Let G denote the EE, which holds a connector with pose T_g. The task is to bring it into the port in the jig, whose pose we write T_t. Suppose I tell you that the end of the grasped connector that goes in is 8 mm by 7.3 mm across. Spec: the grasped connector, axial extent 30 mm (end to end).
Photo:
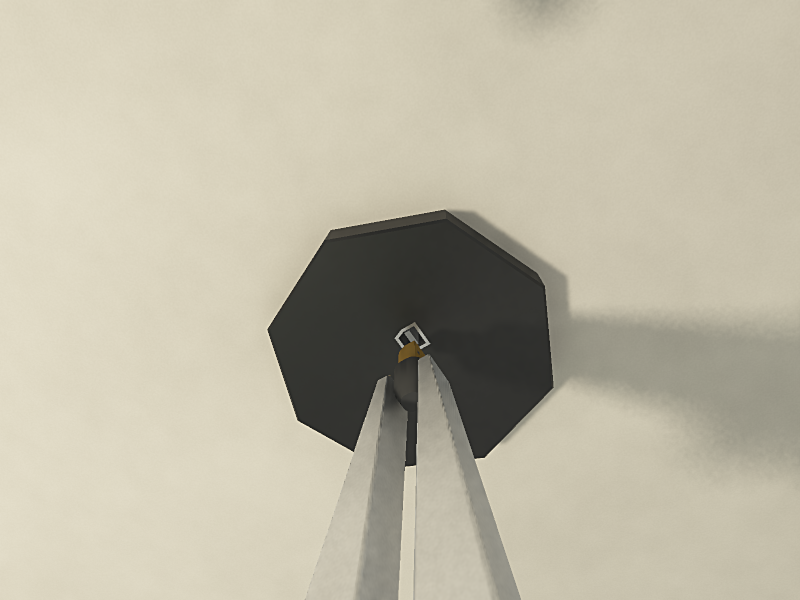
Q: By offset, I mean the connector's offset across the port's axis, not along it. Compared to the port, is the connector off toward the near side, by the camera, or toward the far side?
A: Toward the near side, 1 mm.

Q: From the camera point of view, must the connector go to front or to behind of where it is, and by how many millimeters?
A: To behind, 1 mm

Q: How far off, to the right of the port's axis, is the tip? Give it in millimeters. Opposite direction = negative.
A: 0

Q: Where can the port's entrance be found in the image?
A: (411, 339)

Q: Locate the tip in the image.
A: (411, 353)

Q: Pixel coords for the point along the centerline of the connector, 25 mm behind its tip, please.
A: (412, 392)

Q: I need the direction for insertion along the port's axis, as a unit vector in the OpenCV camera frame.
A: [0.06, -0.39, 0.92]

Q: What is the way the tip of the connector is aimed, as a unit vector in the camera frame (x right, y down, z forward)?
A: [0.02, -0.37, 0.93]

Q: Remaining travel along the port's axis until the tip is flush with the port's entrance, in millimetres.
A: 11 mm

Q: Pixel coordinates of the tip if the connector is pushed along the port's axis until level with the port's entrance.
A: (412, 337)
